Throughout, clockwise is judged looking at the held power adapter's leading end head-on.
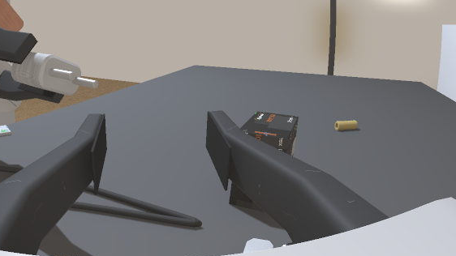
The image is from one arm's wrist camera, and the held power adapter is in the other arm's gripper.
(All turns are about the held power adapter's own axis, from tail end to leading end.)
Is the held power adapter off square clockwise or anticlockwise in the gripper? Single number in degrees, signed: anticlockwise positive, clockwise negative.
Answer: 24
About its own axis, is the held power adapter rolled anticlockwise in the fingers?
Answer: yes
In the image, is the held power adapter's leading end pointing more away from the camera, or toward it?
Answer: toward
